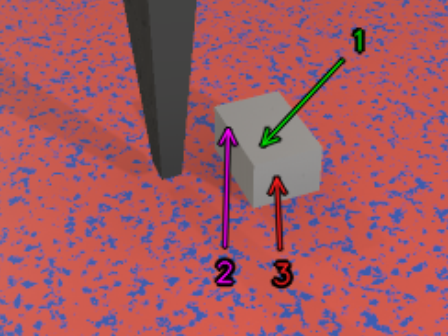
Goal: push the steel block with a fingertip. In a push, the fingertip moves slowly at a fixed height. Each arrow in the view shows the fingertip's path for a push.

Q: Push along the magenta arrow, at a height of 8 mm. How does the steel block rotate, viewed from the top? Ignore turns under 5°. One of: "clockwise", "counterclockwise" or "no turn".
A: clockwise
